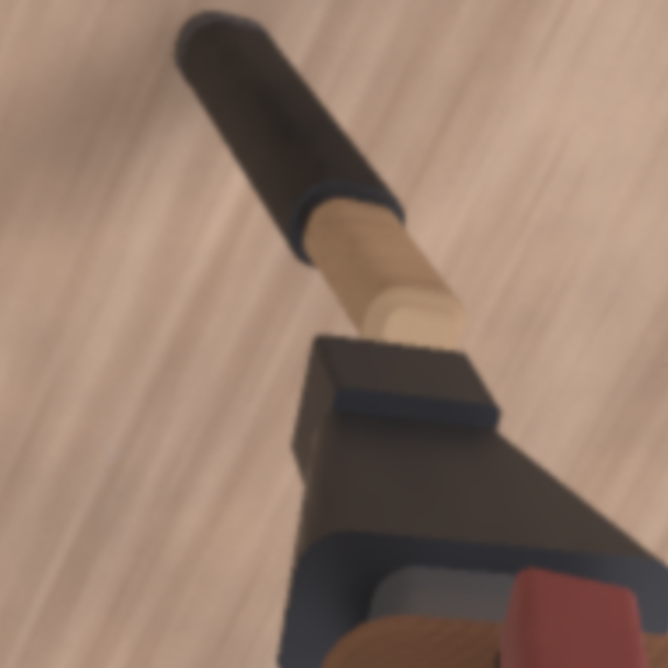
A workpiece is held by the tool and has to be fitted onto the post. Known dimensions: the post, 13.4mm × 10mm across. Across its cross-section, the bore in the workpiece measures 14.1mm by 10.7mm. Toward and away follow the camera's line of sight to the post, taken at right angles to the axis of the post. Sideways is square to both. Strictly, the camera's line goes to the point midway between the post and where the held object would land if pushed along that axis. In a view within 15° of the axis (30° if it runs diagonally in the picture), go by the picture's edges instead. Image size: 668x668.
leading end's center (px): (379, 401)
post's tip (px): (419, 331)
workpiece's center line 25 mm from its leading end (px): (426, 501)
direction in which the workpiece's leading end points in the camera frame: [-0.26, -0.36, 0.90]
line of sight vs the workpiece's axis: 26°
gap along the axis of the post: 24 mm
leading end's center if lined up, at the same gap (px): (483, 423)
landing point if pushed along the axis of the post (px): (322, 309)
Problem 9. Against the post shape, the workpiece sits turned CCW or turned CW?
CCW
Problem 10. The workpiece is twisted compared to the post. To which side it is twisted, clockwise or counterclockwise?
Counterclockwise
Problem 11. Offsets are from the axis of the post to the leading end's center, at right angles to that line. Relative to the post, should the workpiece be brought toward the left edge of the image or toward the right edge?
It should be brought toward the right edge.
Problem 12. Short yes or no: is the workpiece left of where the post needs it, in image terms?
Yes
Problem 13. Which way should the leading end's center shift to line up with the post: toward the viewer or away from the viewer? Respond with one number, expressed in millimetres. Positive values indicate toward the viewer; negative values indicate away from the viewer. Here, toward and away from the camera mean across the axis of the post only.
-10
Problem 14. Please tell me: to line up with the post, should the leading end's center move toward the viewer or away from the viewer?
away
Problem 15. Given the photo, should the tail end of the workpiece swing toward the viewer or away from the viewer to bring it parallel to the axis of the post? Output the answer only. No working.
away
